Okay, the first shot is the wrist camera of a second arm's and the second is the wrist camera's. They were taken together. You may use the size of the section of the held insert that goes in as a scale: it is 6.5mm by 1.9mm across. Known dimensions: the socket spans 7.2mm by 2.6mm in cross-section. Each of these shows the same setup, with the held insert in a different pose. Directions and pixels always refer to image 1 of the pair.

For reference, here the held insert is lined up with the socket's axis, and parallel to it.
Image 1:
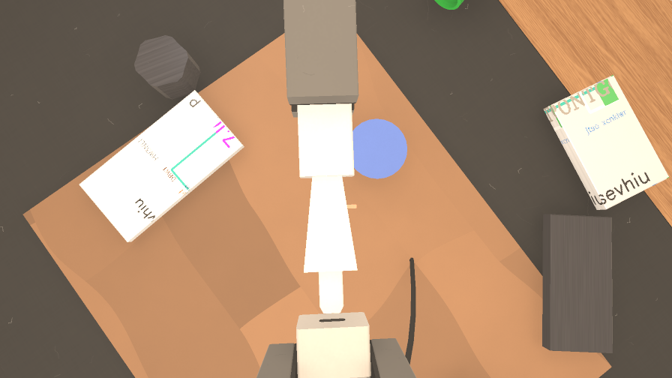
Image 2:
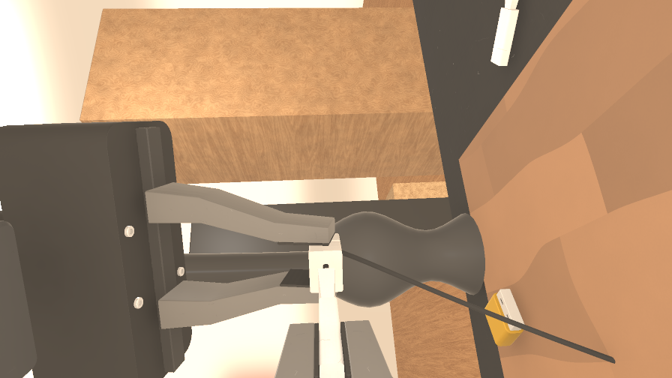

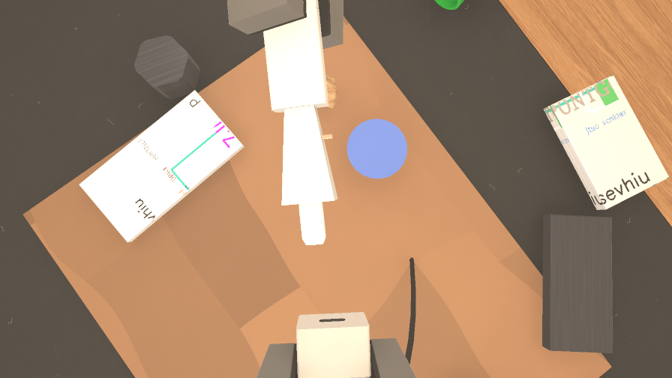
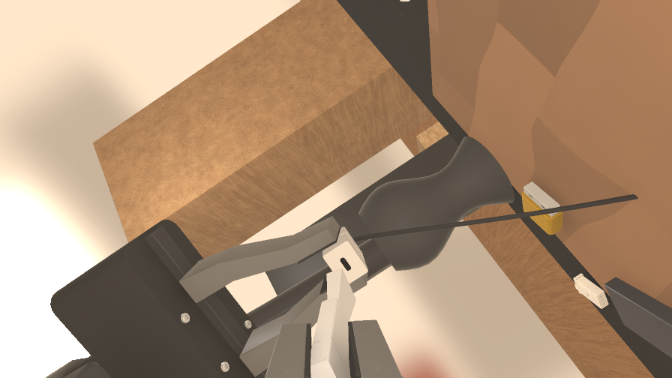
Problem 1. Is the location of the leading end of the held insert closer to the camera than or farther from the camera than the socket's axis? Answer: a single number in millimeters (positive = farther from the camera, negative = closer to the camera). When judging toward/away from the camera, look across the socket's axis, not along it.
0
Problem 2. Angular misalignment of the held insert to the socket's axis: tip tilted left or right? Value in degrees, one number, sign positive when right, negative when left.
4
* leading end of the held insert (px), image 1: (314, 244)
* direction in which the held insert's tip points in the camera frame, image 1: [0.10, 0.99, 0.04]
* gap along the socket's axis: 21 mm
